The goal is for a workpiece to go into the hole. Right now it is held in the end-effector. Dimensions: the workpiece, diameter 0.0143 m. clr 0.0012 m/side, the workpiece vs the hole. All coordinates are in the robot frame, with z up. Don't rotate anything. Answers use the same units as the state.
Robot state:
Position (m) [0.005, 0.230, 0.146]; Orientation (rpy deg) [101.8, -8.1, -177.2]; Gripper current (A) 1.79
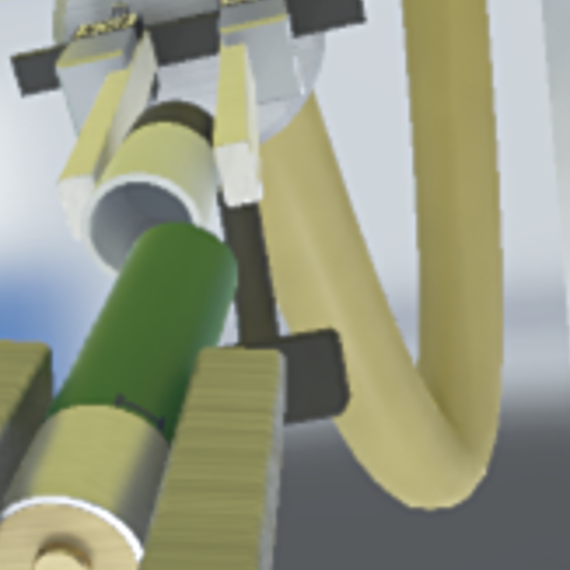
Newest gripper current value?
1.79 A
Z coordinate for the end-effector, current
0.146 m
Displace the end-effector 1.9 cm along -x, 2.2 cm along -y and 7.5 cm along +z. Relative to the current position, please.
[-0.019, -0.022, 0.075]
